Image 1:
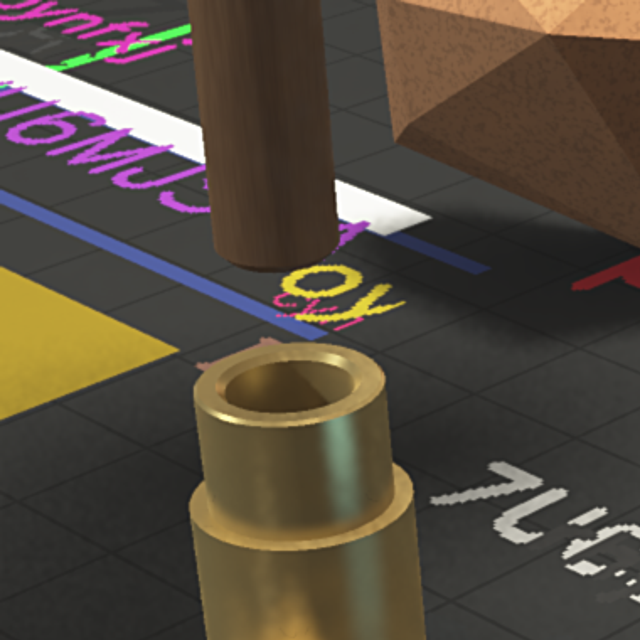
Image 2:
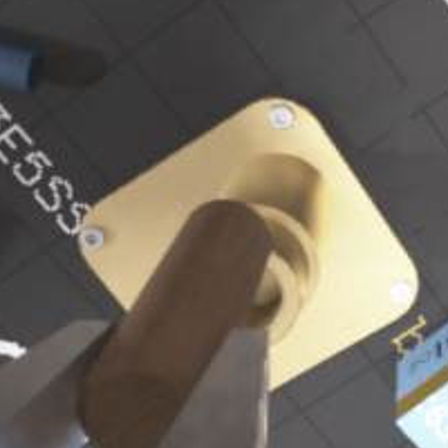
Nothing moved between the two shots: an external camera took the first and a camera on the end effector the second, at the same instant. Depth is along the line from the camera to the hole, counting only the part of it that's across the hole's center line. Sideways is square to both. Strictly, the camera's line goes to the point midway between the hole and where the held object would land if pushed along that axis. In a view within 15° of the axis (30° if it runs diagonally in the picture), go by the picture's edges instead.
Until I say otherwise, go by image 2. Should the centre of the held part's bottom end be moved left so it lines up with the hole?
no
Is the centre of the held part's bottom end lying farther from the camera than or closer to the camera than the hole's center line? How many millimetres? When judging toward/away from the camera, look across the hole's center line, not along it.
12.9 mm closer
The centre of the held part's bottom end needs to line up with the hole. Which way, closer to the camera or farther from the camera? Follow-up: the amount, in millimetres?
12.9 mm farther
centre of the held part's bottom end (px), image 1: (278, 252)
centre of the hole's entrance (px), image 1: (289, 381)
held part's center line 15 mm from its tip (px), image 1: (266, 124)
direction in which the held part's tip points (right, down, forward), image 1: [-0.03, 0.85, 0.53]
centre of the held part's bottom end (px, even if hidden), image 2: (228, 238)
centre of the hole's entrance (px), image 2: (240, 298)
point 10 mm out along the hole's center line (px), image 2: (229, 323)
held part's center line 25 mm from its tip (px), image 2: (195, 306)
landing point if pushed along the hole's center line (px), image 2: (238, 219)
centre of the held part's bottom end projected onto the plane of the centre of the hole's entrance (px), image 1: (286, 327)
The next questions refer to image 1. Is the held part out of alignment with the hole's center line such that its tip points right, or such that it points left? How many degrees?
1° left
